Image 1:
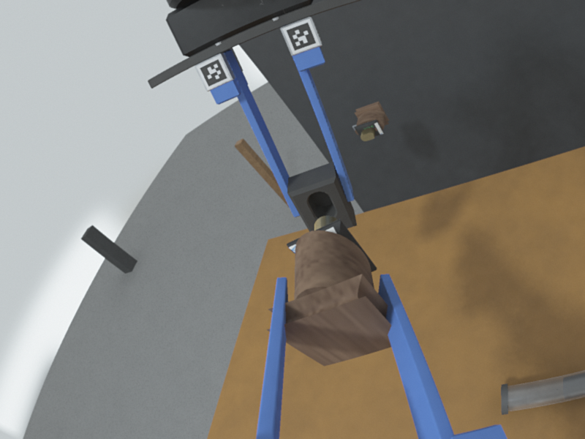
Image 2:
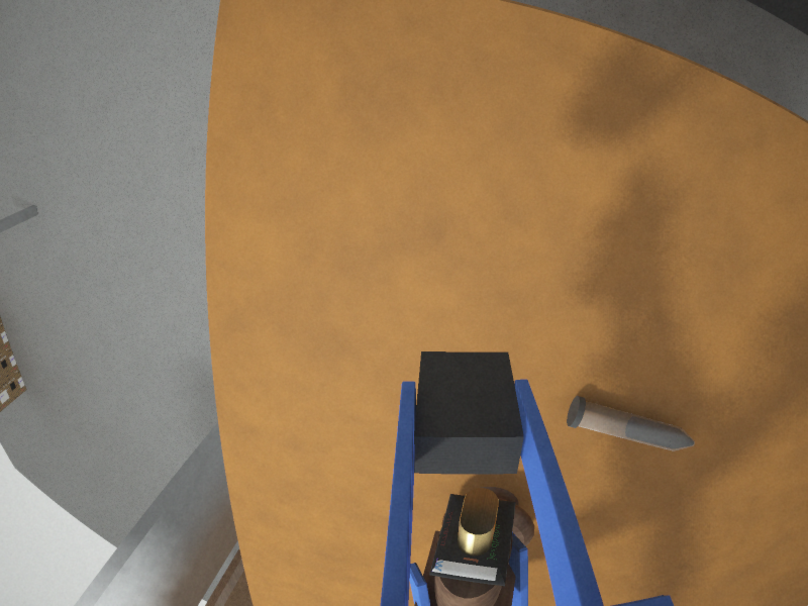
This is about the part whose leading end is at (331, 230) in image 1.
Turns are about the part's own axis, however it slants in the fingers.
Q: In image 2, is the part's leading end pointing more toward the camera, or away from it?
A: Toward
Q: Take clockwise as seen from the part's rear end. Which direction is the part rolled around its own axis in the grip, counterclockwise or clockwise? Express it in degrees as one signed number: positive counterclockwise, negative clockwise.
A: 31.7
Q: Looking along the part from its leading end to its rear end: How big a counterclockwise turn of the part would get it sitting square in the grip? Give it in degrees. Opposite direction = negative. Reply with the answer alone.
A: 31.7
